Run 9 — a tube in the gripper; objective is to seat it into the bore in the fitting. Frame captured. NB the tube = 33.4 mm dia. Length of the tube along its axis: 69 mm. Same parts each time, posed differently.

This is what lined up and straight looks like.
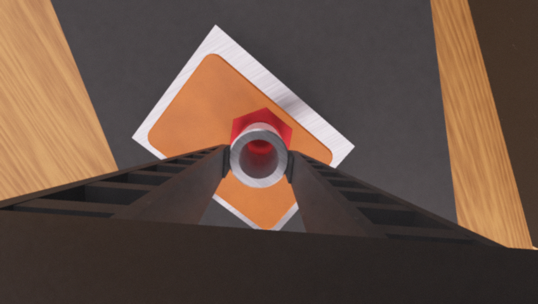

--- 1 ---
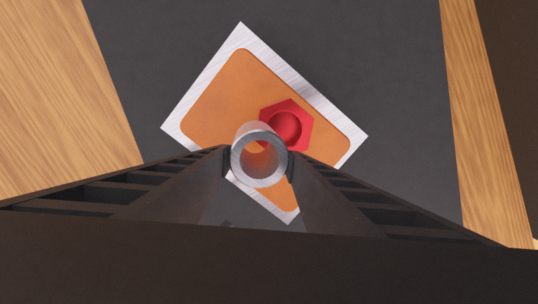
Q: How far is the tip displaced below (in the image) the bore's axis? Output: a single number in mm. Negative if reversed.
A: 7

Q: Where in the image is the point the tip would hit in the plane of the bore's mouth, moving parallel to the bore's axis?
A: (256, 136)

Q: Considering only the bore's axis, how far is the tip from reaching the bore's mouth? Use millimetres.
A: Hard to tell from nearly end-on: about 16 to 38 mm. A look from the side would settle it.

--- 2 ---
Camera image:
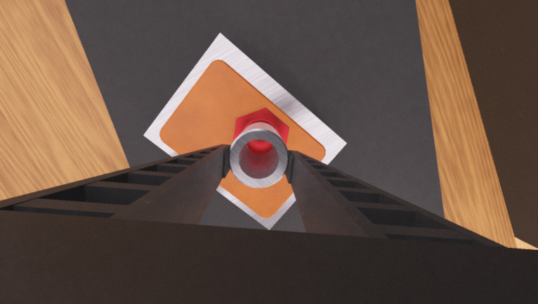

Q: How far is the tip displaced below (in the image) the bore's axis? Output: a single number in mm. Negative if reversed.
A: 0

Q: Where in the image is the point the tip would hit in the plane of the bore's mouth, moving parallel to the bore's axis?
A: (260, 138)

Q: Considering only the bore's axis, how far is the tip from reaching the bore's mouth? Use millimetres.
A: Hard to tell from nearly end-on: about 21 to 44 mm. A look from the side would settle it.

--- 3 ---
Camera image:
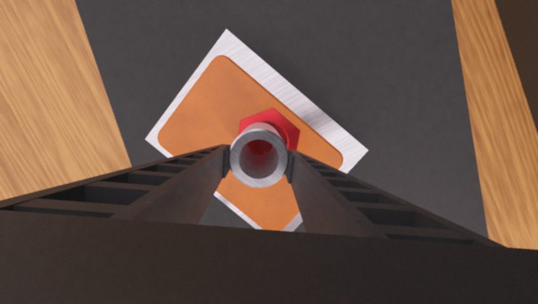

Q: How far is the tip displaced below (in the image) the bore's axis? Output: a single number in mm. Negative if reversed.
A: 0

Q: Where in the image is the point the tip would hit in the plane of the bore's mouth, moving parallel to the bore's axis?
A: (260, 142)

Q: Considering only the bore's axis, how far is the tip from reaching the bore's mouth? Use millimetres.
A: Hard to tell from nearly end-on: about 0 to 16 mm. A look from the side would settle it.

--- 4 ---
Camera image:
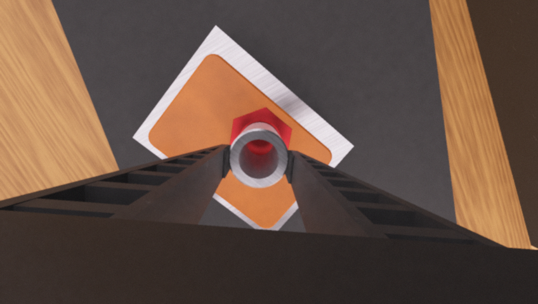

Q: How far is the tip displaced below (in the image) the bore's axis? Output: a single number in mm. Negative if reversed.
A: 0

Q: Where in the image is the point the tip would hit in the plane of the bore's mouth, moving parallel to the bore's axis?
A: (260, 141)

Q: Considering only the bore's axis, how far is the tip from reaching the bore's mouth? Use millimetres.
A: Hard to tell from nearly end-on: about 1 to 22 mm. A look from the side would settle it.

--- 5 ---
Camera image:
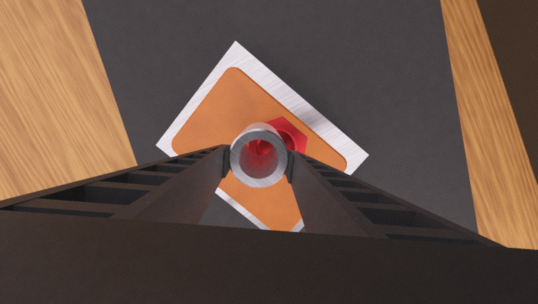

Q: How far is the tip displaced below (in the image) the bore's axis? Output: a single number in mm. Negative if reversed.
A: -7

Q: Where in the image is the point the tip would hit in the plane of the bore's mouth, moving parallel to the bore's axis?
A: (261, 140)

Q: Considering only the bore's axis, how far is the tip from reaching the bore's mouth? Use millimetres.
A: Hard to tell from nearly end-on: about 7 to 29 mm. A look from the side would settle it.

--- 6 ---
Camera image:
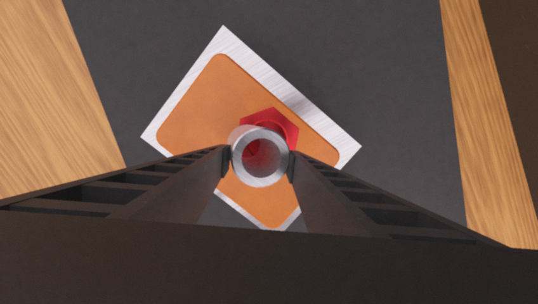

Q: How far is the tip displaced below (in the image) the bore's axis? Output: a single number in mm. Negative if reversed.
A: 2

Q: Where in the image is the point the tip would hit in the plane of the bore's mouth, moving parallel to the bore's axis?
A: (248, 143)

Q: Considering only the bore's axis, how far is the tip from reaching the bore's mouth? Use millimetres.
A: Hard to tell from nearly end-on: about 1 to 21 mm. A look from the side would settle it.

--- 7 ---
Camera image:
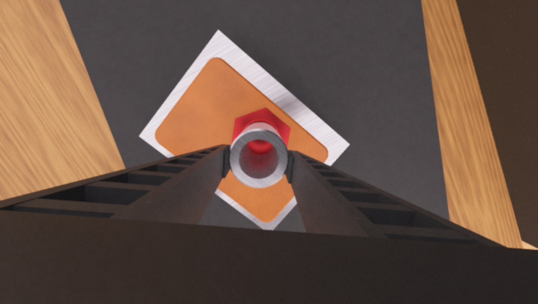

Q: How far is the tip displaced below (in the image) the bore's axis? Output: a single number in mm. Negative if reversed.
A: 0

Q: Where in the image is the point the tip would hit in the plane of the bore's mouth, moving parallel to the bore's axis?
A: (260, 139)

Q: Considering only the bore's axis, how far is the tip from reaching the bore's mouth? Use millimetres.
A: Hard to tell from nearly end-on: about 12 to 34 mm. A look from the side would settle it.
